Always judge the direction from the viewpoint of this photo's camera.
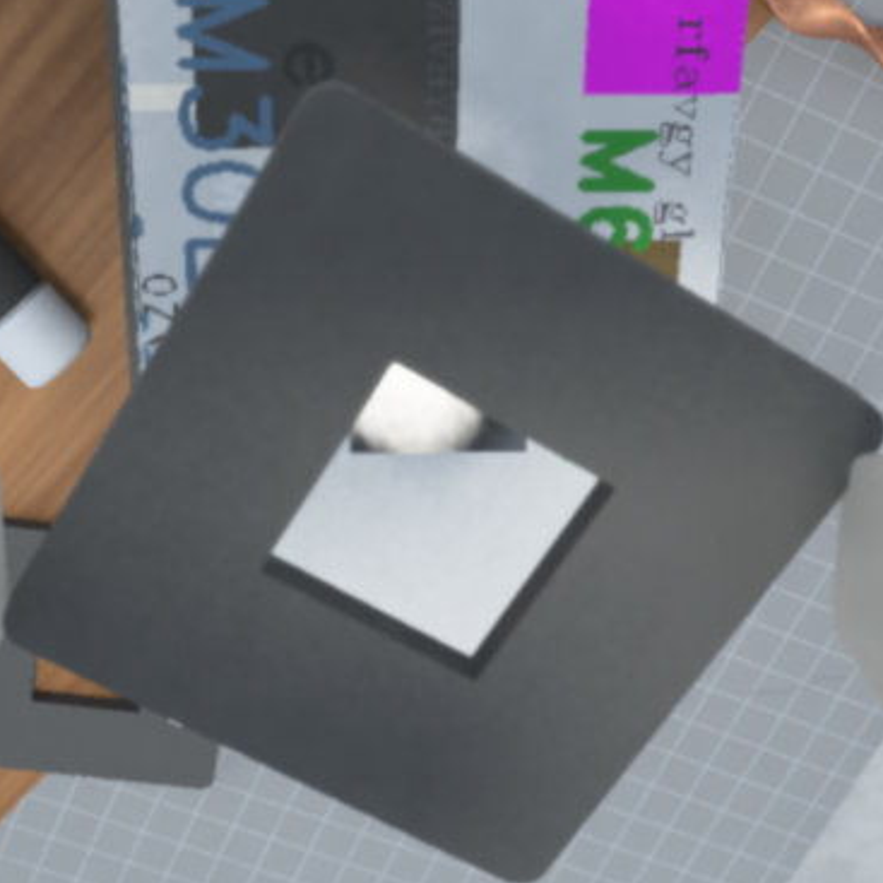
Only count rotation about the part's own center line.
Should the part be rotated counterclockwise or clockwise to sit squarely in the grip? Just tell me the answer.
Counterclockwise
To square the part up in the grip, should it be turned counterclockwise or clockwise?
Counterclockwise
